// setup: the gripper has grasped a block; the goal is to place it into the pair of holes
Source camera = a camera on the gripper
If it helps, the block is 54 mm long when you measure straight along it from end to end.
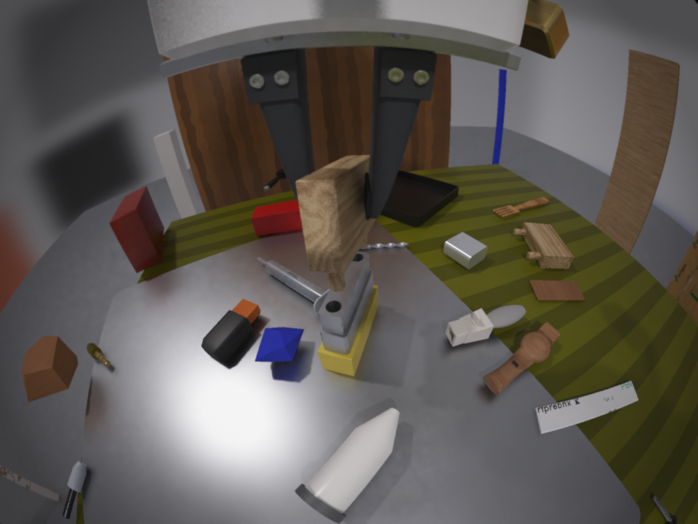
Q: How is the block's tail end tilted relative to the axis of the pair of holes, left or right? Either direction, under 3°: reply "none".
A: none
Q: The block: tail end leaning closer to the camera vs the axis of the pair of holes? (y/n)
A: No
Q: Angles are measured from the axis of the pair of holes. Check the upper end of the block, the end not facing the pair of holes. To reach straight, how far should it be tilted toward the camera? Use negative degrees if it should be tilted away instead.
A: 9°
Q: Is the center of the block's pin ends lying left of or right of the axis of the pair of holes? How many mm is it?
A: 4 mm right
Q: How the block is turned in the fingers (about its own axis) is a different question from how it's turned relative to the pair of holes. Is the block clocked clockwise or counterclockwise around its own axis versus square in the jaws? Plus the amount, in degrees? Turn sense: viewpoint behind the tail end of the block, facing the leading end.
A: 18° clockwise
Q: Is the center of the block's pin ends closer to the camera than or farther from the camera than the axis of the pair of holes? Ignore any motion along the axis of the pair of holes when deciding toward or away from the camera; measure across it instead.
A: Closer
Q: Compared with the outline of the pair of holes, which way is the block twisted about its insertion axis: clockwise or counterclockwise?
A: It's twisted counterclockwise.
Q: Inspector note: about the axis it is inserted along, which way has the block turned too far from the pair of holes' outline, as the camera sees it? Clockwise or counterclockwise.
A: counterclockwise
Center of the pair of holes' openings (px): (346, 279)
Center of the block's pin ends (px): (350, 264)
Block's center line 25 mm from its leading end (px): (347, 221)
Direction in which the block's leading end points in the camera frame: [0.08, 0.86, 0.50]
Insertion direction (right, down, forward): [0.09, 0.77, 0.63]
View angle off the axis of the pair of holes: 48°
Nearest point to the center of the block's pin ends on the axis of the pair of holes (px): (343, 258)
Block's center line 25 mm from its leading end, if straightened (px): (346, 224)
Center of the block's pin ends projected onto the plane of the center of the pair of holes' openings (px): (353, 286)
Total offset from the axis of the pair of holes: 7 mm
